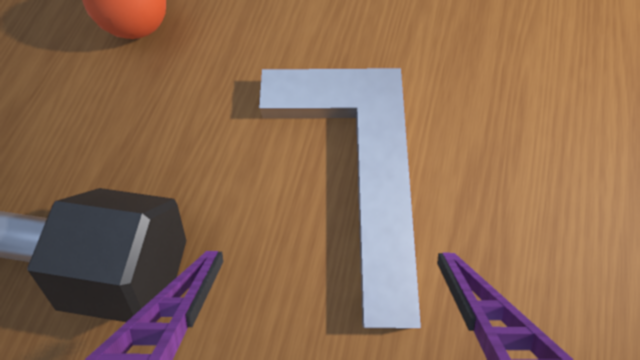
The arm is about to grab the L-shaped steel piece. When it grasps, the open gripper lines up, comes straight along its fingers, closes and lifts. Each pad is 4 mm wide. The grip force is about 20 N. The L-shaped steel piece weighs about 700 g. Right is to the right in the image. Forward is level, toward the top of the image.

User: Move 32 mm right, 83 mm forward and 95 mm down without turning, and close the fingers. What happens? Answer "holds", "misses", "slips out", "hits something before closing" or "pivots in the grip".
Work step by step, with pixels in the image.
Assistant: Open fingertips: [323, 148] and [436, 148]
Their height above the table: 8 mm
Way in: clear.
The fingers overlap it by 9 mm from their tips.
Width at the pads: 29 mm
Once gripped, the pads press on it head-on.
Weight: about 700 g
Center of mass: [361, 158]
The pads can hold that.
Answer: holds
